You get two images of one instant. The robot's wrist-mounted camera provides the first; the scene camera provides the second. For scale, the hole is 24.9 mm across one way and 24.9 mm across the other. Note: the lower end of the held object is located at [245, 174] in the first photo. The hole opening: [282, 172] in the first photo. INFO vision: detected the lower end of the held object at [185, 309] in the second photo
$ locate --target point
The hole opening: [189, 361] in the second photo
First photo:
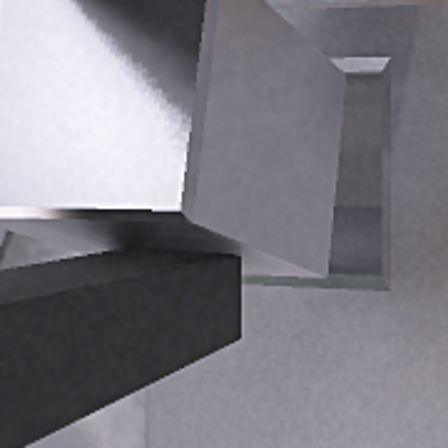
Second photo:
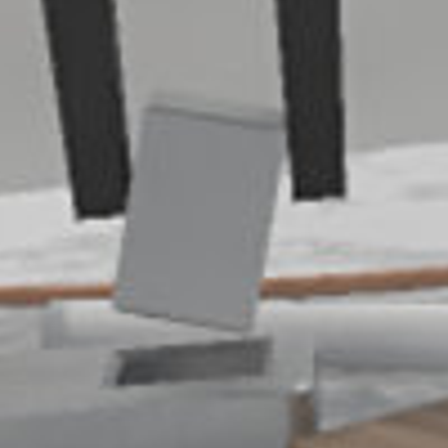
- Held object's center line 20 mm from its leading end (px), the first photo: [163, 130]
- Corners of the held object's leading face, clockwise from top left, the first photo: [173, 86], [341, 84], [323, 271], [150, 264]
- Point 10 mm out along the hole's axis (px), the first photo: [248, 175]
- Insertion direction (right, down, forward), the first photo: [0.32, 0.00, 0.95]
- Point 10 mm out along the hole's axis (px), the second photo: [183, 303]
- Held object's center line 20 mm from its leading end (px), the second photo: [205, 192]
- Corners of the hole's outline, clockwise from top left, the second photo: [121, 351], [265, 339], [261, 372], [109, 385]
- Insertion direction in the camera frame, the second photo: [0.09, 0.99, 0.14]
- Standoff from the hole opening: 8.8 mm
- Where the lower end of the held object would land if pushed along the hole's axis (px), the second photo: [190, 360]
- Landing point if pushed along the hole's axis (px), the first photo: [275, 172]
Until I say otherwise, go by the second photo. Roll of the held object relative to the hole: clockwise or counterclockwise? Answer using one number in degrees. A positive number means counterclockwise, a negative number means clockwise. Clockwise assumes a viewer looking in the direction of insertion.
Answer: 0.0
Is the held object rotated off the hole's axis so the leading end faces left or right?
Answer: Left
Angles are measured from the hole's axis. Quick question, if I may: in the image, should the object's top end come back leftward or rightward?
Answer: It should come back 14.8° leftward.
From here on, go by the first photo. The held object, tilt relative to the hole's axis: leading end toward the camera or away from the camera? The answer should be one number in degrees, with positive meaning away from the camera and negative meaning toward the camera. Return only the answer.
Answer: 1.3
